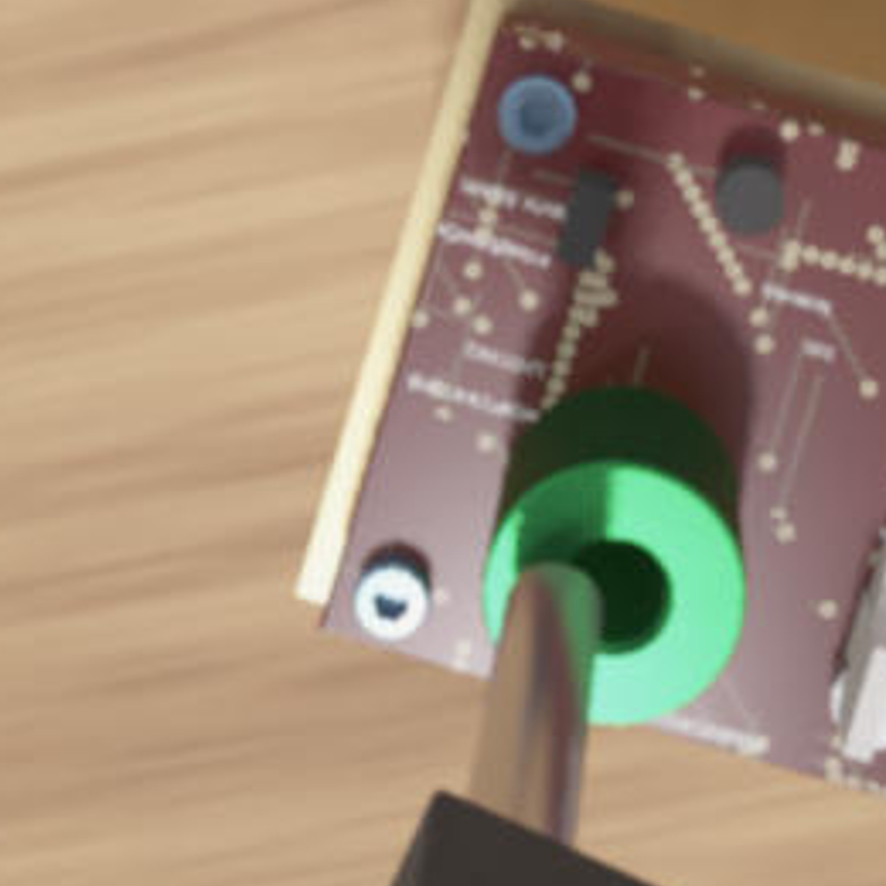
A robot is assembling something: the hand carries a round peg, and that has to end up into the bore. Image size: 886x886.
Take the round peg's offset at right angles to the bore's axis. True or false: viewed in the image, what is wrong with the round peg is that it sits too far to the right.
False
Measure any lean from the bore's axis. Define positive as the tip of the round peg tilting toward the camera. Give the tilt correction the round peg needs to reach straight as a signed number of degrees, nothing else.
-6
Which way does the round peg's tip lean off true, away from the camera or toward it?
Toward
